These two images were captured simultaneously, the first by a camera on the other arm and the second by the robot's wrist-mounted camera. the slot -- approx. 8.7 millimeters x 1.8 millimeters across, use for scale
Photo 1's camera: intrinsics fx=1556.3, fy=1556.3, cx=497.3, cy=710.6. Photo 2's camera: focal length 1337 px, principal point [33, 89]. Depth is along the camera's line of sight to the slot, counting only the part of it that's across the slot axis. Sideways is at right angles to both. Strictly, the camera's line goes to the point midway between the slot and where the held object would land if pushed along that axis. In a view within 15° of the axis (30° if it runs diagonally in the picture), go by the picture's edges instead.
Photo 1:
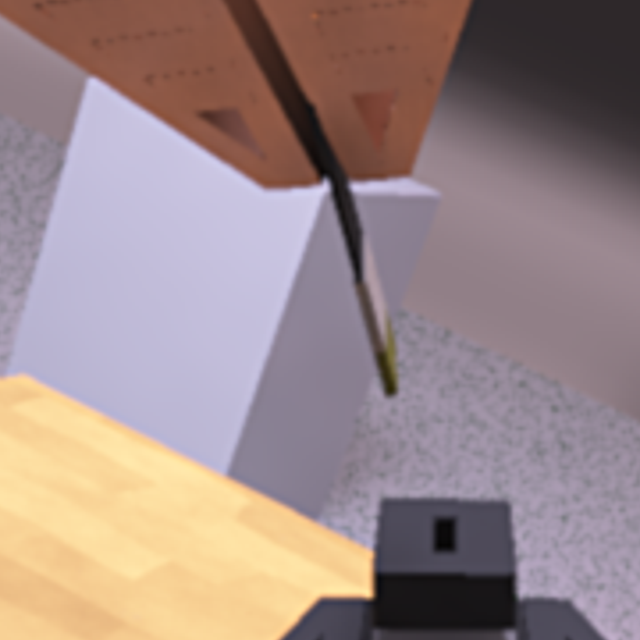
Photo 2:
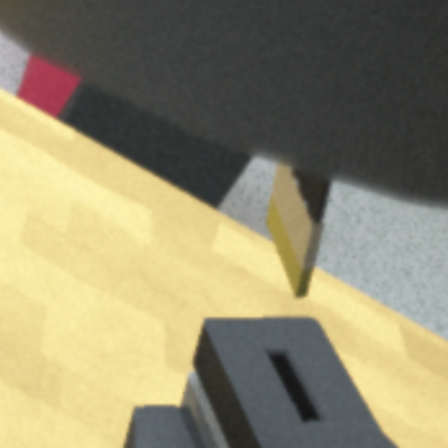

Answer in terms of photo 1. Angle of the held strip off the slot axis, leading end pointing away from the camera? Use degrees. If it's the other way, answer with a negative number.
16
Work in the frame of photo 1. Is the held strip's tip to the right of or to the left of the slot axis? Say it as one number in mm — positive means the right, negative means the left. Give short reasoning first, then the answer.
Leading end at [391, 371], slot at [444, 533]
Gap along the axis ≈ 13.8 mm
Pushed straight in, it lands at [392, 532]
Its miss has a component of 52.4 px to the left
Scale that way ≈ 11.76 px/mm
Offset = 52.4 / 11.76 = 4.5 mm
Answer: -4.5
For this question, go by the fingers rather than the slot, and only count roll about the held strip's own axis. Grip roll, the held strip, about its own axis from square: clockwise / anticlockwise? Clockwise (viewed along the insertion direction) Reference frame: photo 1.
Anticlockwise
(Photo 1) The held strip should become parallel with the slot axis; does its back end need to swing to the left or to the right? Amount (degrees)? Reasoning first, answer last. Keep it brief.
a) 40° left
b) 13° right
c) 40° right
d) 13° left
Leading end at [391, 371]
10 mm back along its center line: [360, 258]
If it were straight, that would be at [389, 244]
The difference has a component of 29.0 px to the left
At about 12.91 px/mm, that's 29.0 / 12.91 = 2.2 mm
Its back end leans asin(2.2 / 10) = 13° that way, so its leading end points to the right
Answer: b
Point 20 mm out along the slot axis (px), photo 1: [446, 295]
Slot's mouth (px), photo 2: [294, 384]
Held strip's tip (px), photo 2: [286, 258]
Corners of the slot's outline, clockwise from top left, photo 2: [268, 351], [286, 351], [322, 418], [303, 419]
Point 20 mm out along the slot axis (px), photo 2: [355, 199]
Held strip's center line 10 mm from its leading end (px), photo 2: [302, 183]
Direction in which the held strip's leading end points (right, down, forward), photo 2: [0.01, 0.68, 0.74]
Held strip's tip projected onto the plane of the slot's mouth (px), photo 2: [247, 384]
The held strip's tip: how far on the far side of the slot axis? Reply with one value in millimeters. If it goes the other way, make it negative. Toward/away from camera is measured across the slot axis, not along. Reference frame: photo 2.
-2.2
